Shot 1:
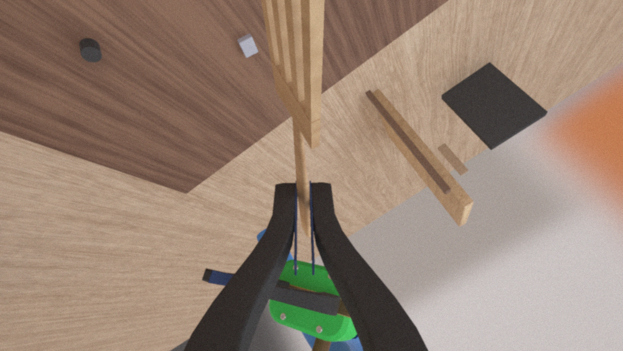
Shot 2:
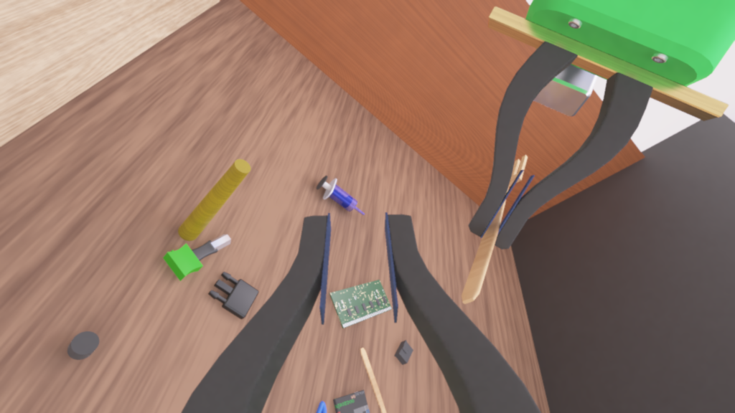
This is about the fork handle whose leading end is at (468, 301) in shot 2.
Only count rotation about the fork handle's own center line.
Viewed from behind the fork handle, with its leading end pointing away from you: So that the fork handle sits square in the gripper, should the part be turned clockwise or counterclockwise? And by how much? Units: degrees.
Clockwise, 26.4°

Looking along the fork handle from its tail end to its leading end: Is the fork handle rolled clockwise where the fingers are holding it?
No

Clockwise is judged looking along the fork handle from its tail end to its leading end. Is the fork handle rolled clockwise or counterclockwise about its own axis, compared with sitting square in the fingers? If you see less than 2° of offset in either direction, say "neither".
Counterclockwise

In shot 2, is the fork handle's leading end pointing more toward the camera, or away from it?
Toward

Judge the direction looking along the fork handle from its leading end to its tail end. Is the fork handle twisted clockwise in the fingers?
Yes
